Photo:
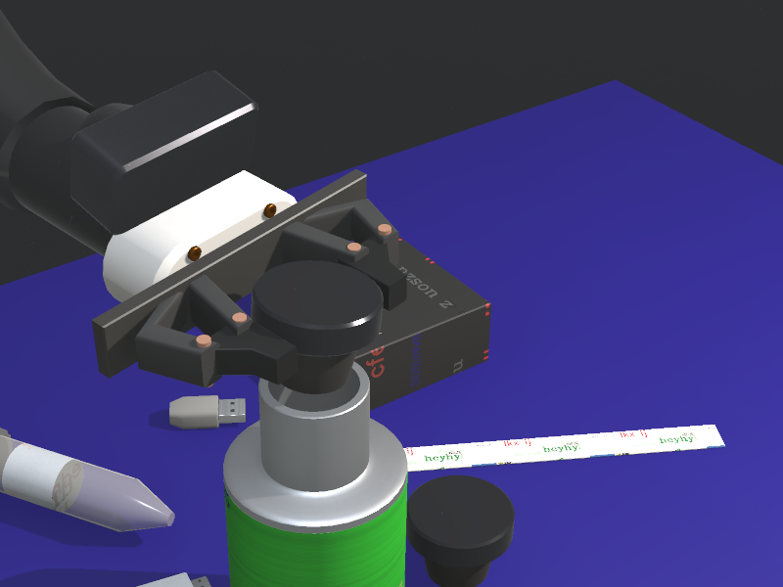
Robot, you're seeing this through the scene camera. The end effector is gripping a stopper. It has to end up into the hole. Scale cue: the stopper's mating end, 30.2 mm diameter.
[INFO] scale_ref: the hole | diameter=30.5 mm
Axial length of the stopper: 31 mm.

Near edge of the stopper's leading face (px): [312, 394]
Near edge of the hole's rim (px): [314, 411]
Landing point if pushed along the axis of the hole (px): [311, 382]
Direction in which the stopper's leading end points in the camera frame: [-0.09, 0.85, 0.51]
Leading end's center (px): [311, 372]

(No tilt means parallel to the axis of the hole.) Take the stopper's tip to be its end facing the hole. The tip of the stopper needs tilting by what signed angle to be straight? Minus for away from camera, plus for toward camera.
-3°

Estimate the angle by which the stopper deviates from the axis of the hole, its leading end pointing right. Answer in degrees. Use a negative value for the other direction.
-5

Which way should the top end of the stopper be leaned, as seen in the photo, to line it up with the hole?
Left
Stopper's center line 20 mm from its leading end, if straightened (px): [310, 323]

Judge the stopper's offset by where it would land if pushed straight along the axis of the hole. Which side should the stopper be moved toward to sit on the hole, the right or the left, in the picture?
right

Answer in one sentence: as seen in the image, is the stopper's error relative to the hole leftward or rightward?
Its error is leftward.
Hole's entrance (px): [314, 383]
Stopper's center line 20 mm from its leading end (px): [315, 321]
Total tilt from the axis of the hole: 5 degrees
